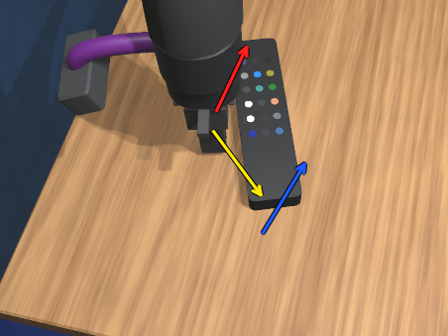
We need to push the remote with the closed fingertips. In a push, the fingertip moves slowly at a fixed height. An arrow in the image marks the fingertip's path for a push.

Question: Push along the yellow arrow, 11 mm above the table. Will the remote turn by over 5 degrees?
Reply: Yes.
